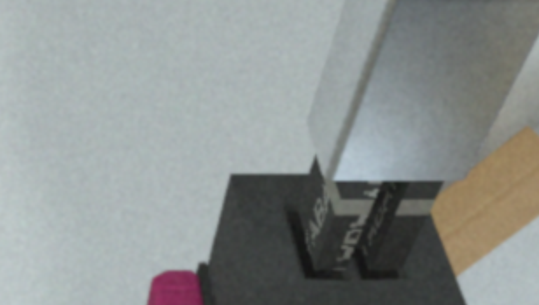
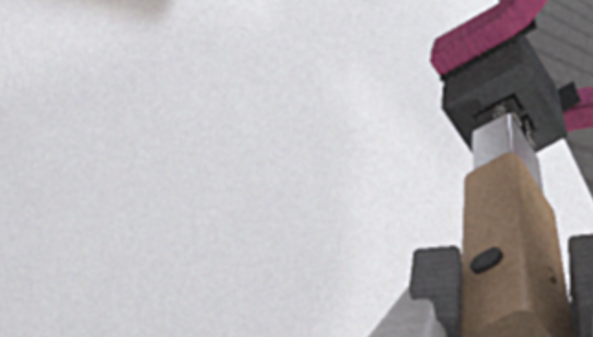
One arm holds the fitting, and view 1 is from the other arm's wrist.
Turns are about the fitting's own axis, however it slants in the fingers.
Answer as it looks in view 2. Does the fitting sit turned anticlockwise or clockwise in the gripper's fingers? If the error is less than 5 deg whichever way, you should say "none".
anticlockwise

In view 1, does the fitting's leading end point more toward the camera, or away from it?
away

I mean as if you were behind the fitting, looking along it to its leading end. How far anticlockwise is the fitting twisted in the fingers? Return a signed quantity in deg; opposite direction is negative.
26

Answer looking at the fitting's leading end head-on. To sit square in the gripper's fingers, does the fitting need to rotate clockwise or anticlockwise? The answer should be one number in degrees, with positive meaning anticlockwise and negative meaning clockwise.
26

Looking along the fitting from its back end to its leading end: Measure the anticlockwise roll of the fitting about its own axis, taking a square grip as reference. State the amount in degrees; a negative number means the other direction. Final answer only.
26
